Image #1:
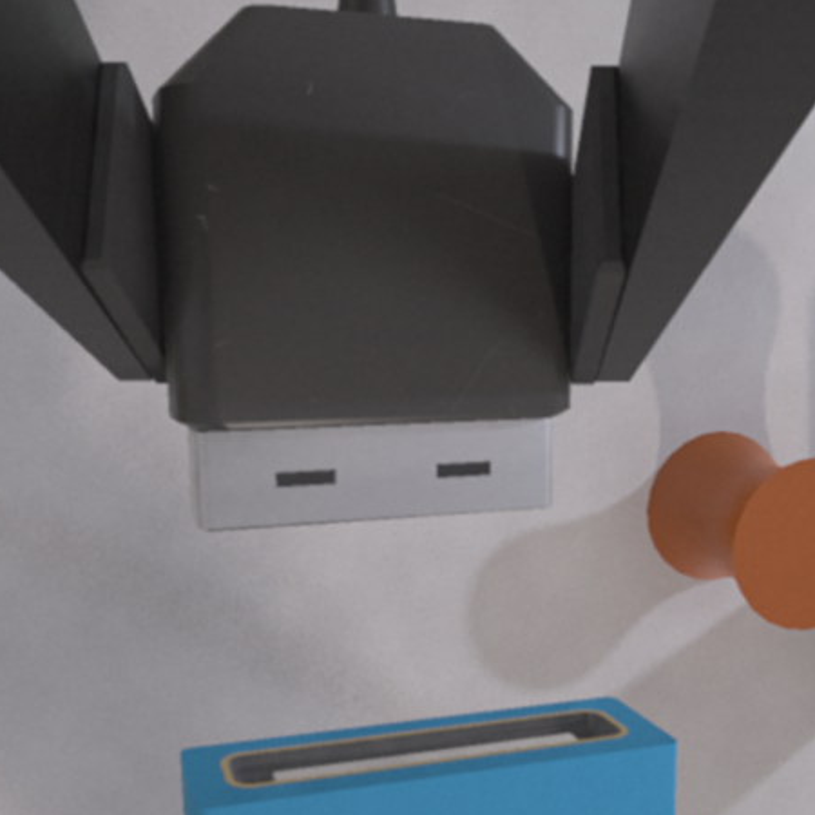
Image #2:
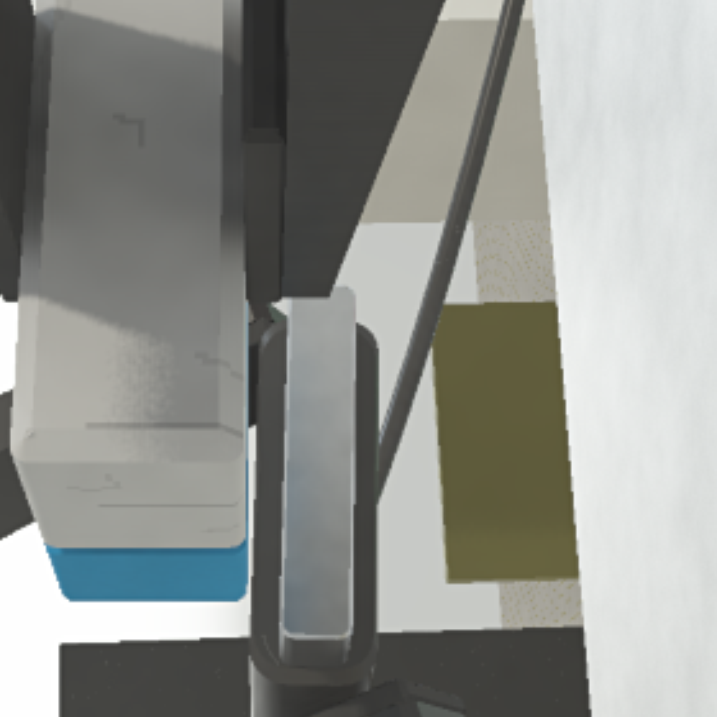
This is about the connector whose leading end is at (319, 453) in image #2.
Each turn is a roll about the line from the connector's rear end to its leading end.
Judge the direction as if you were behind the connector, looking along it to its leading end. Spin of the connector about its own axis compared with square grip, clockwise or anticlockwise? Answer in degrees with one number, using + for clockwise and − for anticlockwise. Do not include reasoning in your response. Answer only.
-20.1

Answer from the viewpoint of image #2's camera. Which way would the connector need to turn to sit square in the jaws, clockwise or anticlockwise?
anticlockwise

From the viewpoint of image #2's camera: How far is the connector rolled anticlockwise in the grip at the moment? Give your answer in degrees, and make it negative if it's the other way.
-20.1
